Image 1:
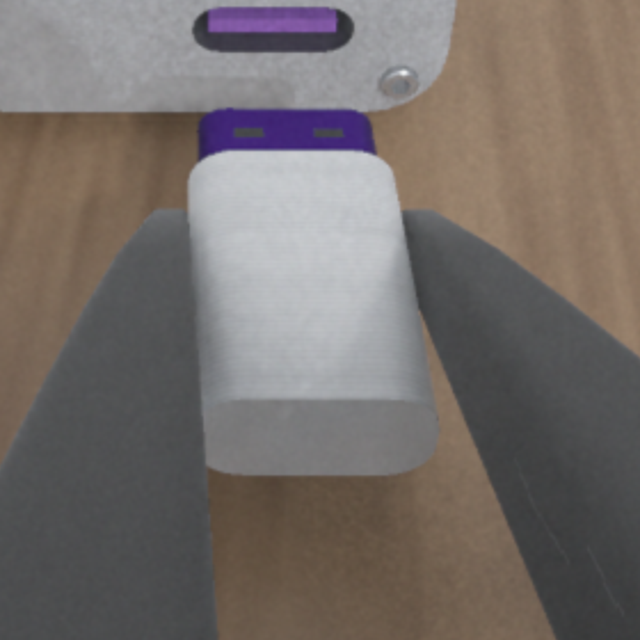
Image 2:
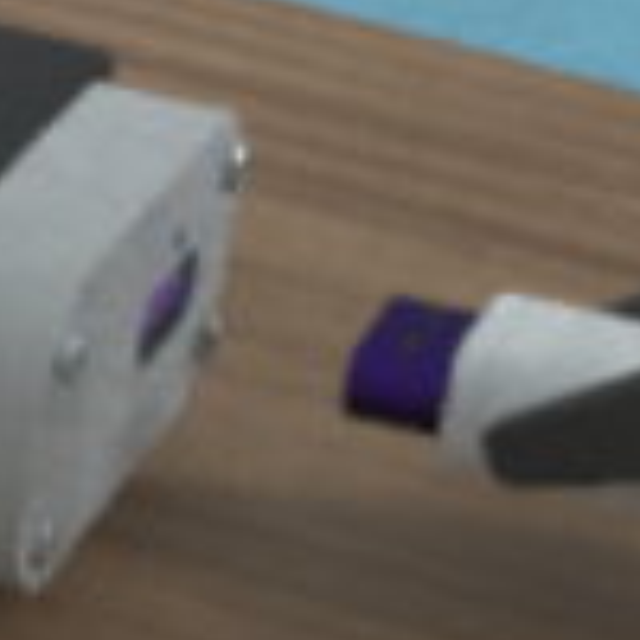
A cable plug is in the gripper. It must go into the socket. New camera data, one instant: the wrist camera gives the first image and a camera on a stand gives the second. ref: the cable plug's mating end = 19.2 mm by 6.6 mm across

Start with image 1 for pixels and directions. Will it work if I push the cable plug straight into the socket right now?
Yes. It's lined up and straight, so push it straight in.
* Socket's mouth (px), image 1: (273, 30)
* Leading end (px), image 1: (284, 129)
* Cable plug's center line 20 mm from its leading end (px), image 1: (298, 268)
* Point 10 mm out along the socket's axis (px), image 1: (278, 84)
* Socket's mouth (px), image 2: (167, 309)
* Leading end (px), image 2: (368, 354)
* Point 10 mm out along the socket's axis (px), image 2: (281, 335)
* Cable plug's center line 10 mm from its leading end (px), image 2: (484, 381)
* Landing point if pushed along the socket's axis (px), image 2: (167, 307)
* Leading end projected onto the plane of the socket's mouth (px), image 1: (273, 29)
